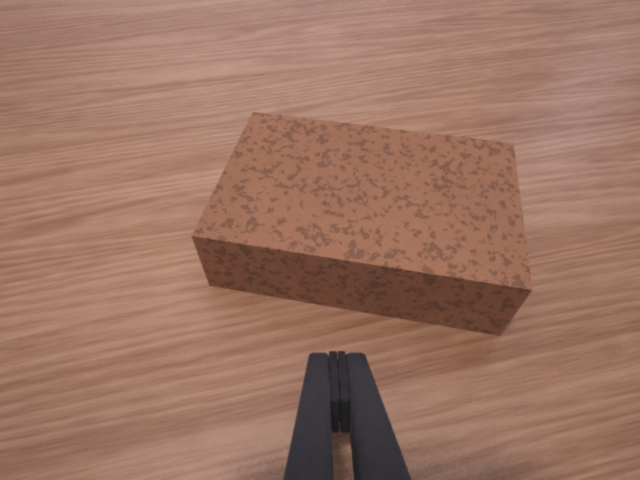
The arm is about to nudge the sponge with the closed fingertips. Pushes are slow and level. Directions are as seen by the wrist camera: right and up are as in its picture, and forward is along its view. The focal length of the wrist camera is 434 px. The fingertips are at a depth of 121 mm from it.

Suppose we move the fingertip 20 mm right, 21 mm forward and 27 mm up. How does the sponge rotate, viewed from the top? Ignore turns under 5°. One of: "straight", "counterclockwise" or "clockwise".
counterclockwise
